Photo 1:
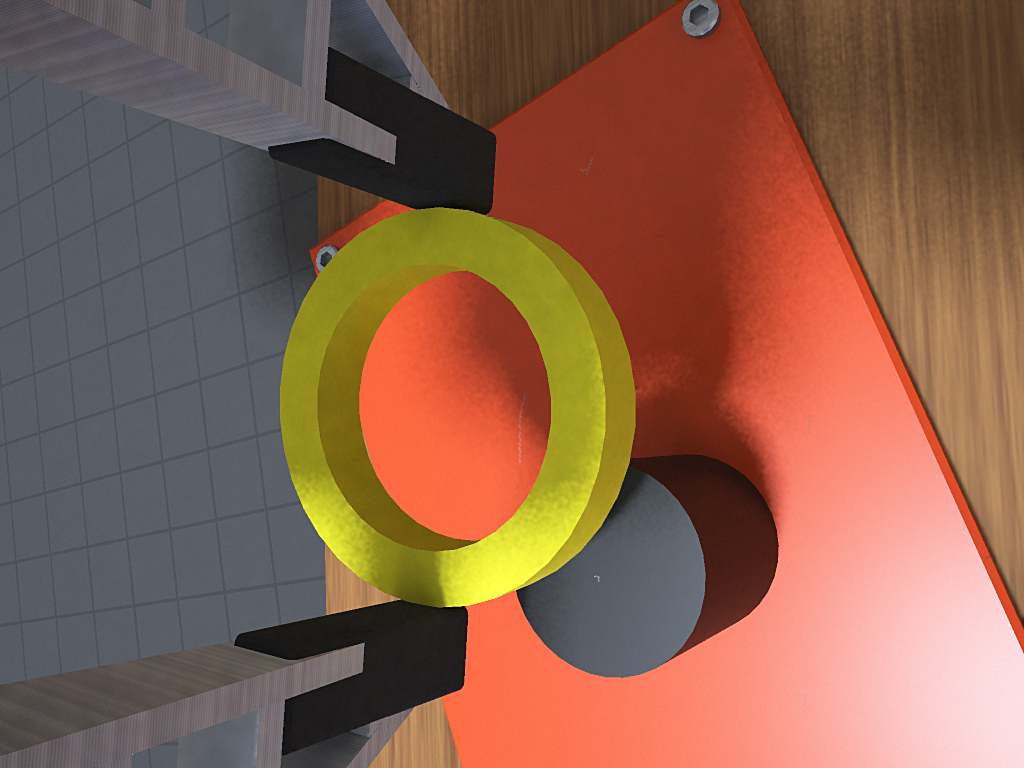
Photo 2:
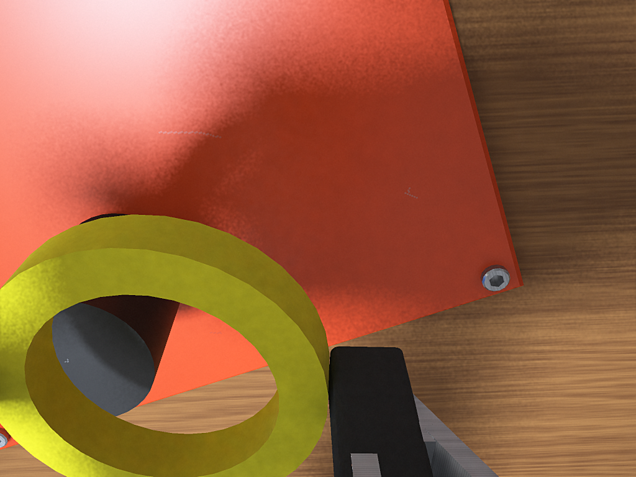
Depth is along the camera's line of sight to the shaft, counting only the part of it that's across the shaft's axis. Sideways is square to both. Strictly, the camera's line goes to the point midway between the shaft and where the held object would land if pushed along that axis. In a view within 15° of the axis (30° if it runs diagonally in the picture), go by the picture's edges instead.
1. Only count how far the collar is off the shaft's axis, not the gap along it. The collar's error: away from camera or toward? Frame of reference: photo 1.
Away from the camera.
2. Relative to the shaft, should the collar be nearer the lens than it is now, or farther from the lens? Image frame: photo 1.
Nearer
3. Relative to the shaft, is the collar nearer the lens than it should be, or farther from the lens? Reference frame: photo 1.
Farther
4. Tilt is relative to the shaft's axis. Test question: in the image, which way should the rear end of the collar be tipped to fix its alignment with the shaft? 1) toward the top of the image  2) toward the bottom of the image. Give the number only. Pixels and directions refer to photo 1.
1
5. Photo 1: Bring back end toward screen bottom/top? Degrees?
Toward screen top, 3°
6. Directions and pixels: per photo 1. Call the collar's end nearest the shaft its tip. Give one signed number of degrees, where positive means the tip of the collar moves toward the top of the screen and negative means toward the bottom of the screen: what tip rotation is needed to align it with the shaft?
-3
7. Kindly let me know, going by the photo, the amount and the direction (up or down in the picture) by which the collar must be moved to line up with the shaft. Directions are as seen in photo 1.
Down, 20.9 mm
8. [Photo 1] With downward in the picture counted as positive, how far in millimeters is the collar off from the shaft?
-20.9 mm
